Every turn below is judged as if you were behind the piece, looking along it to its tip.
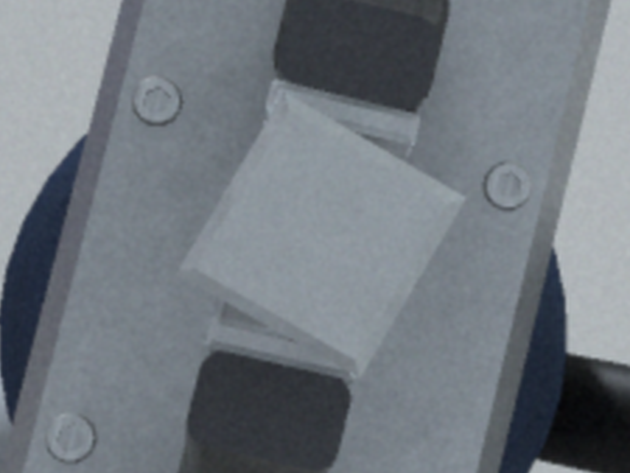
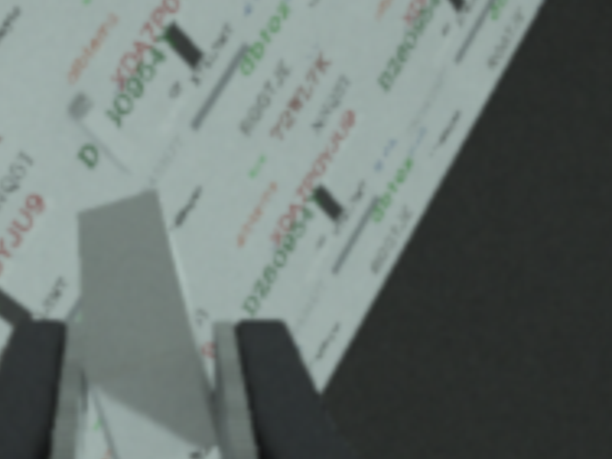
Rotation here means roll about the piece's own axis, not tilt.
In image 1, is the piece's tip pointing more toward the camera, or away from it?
toward
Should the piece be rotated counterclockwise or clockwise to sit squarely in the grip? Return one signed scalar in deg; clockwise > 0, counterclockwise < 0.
17
